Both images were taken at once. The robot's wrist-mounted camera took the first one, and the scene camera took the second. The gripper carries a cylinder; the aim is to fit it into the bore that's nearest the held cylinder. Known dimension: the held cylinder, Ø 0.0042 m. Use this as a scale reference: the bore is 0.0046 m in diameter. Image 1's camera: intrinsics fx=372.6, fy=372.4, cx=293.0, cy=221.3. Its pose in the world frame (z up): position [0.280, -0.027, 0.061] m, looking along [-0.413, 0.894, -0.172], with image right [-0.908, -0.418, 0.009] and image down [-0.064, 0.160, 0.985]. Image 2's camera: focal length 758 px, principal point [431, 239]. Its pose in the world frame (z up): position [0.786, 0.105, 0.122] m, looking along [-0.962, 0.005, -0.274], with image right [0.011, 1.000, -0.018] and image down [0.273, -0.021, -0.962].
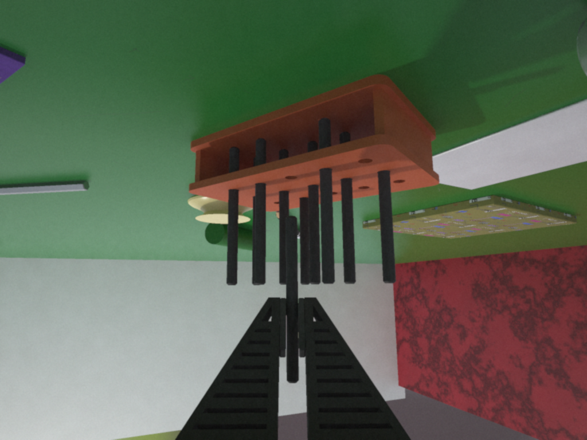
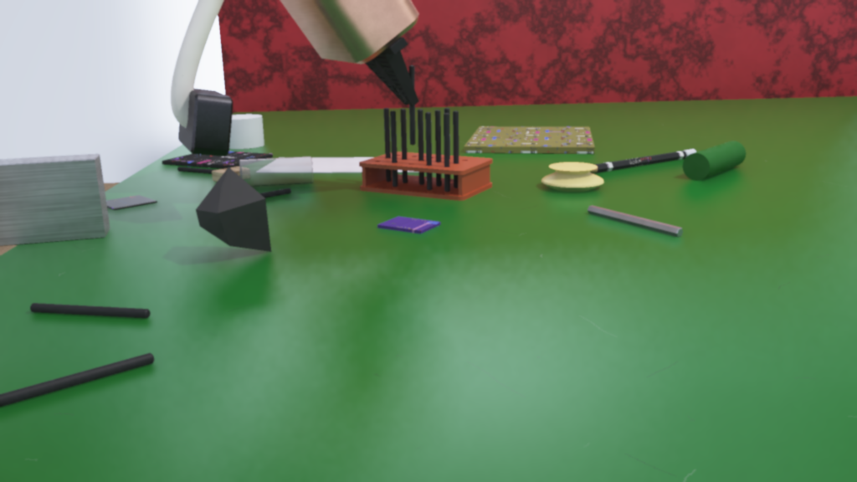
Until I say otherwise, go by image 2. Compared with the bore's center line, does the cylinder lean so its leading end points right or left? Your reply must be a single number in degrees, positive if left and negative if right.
+0.6
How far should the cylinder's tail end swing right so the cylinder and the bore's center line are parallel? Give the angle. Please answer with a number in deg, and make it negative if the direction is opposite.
-0.6
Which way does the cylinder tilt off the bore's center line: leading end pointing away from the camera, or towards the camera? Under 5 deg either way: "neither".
neither
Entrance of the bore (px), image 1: [291, 177]
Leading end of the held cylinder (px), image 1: [291, 216]
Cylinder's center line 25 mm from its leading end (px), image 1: [292, 285]
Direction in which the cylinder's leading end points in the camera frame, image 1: [-0.01, -0.99, 0.16]
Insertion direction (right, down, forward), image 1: [-0.01, -0.98, 0.17]
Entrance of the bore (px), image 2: [411, 163]
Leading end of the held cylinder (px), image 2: [412, 144]
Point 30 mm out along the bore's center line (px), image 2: [410, 123]
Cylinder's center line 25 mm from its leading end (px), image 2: [412, 110]
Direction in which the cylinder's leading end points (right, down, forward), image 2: [0.01, 0.96, 0.27]
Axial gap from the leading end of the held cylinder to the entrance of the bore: 14 mm
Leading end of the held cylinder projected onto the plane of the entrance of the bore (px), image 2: [413, 163]
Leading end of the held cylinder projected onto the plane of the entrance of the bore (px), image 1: [291, 178]
